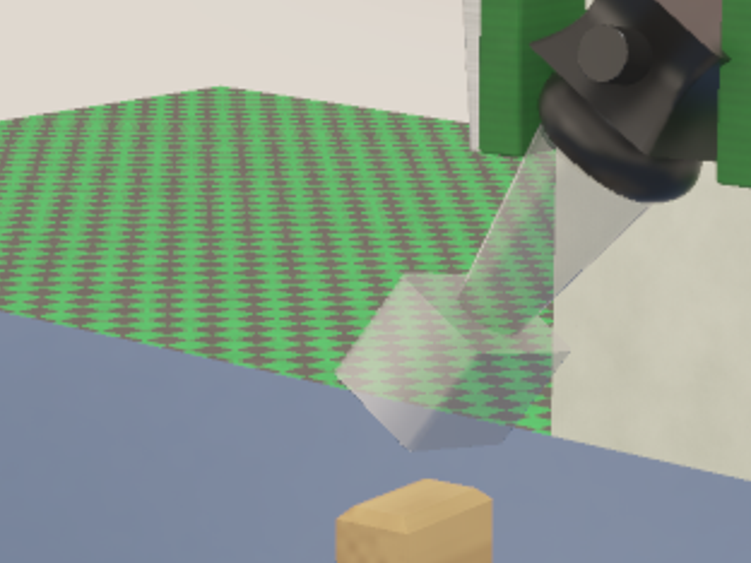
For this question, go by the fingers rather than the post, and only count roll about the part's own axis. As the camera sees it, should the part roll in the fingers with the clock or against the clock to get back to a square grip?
with the clock
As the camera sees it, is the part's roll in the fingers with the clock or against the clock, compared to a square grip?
against the clock
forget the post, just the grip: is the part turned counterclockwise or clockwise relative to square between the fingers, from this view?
counterclockwise
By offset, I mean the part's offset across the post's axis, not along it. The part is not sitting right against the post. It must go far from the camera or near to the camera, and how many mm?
Near to the camera, by 2 mm.
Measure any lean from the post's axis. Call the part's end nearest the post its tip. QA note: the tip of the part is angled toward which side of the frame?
Left
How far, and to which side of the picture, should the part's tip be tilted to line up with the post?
33° to the right
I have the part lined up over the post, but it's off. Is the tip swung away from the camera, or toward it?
Away from the camera.
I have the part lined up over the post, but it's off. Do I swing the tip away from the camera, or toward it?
Toward the camera.
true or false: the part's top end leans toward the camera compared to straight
true
